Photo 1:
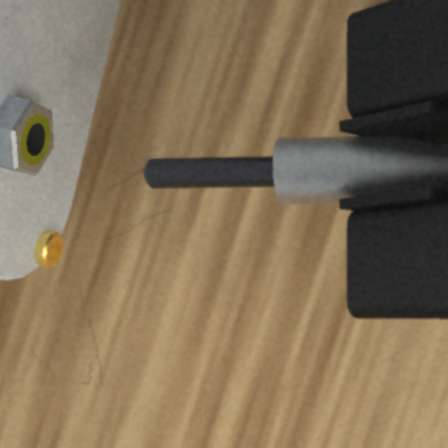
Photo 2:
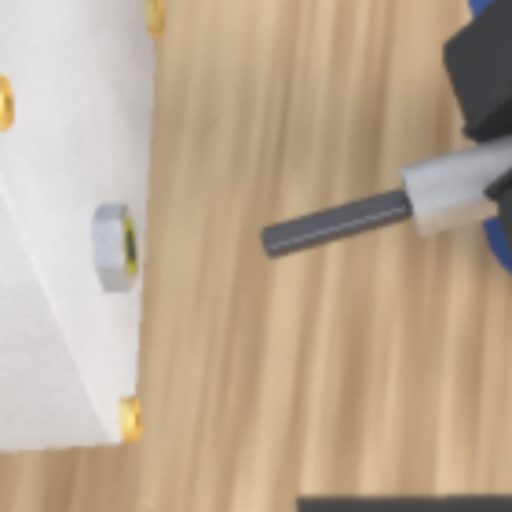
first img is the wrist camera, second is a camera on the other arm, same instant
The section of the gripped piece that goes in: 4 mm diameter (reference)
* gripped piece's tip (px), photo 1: (147,173)
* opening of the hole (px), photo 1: (35,139)
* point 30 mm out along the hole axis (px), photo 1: (250,191)
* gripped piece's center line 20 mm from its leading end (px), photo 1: (296,171)
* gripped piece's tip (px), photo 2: (263,244)
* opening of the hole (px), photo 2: (130,246)
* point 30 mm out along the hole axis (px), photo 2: (381,227)
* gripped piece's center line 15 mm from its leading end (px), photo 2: (385,209)
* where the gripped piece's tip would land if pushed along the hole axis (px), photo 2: (131,254)
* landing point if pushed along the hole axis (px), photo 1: (36,146)
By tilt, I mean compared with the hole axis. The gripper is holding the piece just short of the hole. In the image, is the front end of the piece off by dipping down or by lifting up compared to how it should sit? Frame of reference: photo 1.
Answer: down
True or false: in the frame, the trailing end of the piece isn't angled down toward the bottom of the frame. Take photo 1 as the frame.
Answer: True
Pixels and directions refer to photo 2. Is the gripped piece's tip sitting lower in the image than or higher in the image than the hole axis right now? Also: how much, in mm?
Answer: lower, 1 mm
